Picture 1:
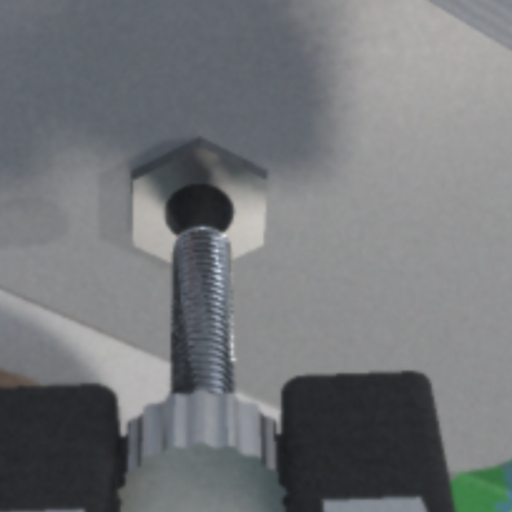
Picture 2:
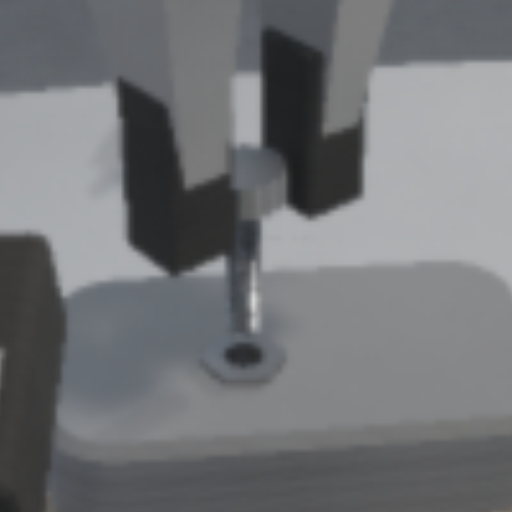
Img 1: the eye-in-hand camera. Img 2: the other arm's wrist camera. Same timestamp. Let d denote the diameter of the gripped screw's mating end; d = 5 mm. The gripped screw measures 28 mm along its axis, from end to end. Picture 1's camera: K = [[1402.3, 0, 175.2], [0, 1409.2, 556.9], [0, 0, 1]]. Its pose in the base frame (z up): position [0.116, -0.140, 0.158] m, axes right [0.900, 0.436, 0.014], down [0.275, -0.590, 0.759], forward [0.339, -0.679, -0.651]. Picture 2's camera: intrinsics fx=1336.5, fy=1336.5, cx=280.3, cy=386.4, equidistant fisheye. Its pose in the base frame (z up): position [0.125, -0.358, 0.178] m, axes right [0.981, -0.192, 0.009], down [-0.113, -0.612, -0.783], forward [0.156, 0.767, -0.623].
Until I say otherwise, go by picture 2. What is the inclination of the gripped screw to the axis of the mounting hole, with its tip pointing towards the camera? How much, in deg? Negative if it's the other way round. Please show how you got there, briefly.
Tip at (244, 328)
20 mm back along its center line: (242, 213)
If it were straight, that would be at (243, 210)
The difference has a component of 3.1 px nearer to the camera
At about 3.76 px/mm, that's 3.1 / 3.76 = 0.8 mm
Its back end leans asin(0.8 / 20) = 2° that way, so its tip points further from the camera
Answer: -2

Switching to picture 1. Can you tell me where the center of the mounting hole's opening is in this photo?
(199, 213)

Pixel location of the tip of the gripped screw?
(202, 249)

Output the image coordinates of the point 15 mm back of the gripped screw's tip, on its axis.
(202, 376)

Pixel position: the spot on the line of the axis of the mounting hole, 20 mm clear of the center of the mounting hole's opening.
(205, 373)

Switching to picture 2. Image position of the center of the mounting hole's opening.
(243, 355)

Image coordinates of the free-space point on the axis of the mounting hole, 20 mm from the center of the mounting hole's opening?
(242, 240)

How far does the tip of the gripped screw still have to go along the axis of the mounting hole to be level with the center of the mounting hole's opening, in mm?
4.8 mm

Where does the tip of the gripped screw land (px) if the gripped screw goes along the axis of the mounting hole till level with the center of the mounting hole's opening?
(244, 354)

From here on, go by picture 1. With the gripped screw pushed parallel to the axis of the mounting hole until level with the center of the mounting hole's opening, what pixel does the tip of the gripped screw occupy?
(200, 213)
